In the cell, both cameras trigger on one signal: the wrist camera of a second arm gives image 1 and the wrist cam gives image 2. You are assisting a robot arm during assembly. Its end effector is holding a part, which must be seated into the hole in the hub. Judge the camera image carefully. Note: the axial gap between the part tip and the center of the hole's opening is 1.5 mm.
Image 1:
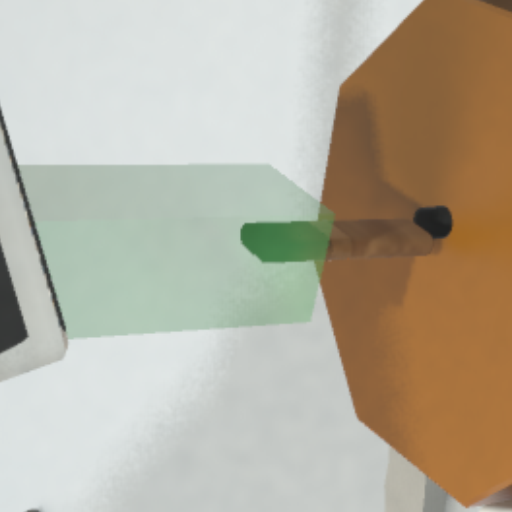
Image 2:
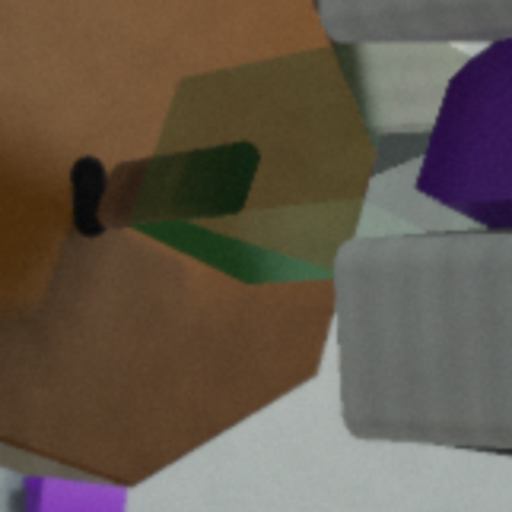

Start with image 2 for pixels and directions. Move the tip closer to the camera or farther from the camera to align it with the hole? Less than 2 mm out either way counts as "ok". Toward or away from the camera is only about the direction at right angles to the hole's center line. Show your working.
Image 2: tip at [116, 195], hole at [89, 196]
Image 1: tip at [417, 236], hole at [432, 222]
Let g be the gap along the axis, d the offset away from image 2's camera, and s the offset downward in image 2
s ≈ 0.1 mm
In image 2 it looks 1.7 mm out along the axis: 0.47 g + 0.88 d = 1.7
In image 1 it looks 1.3 mm out along the axis: 0.8 g - 0.03 d + 0.59 s = 1.3
Solving: g = 1.6 mm, d = 1.1 mm
Answer: ok

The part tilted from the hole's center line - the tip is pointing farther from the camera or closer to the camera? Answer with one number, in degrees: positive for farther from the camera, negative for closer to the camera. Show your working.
Tip at [116, 195]
30 mm back along its center line: [385, 156]
If it were straight, that would be at [388, 173]
The difference has a component of 0.8 px closer to the camera
At about 15.61 px/mm, that's 0.8 / 15.61 = 0.1 mm
Its back end leans asin(0.1 / 30) = 0° that way
Answer: 0

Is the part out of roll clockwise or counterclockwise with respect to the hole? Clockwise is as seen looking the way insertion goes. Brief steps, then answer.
Across its tip, its midline runs from [104, 227] to [127, 163]
Matched to the hole, that would run from [119, 230] to [113, 160]
So it's rolled about 27° clockwise
Answer: clockwise

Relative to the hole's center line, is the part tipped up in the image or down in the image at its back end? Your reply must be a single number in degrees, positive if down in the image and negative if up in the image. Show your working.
Tip at [116, 195]
30 mm back along its center line: [385, 156]
If it were straight, that would be at [388, 173]
The difference has a component of 16.6 px up in the image
At about 18.76 px/mm, that's 16.6 / 18.76 = 0.9 mm
Its back end leans asin(0.9 / 30) = 2° that way, so its tip points down in the image
Answer: -2
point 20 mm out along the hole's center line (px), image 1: [212, 230]
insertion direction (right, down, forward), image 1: [0.86, -0.02, 0.52]
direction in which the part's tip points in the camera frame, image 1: [0.84, -0.02, 0.54]
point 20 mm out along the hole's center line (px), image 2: [255, 182]
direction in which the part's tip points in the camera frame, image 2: [-0.43, 0.13, 0.89]
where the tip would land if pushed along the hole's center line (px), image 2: [104, 196]
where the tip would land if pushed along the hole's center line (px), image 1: [432, 236]

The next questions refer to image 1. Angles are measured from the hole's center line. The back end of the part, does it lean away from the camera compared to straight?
No

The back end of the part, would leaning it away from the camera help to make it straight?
Yes

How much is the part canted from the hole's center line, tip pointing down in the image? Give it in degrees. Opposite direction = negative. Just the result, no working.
0

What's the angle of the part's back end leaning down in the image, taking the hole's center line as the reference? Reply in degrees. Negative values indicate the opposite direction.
0
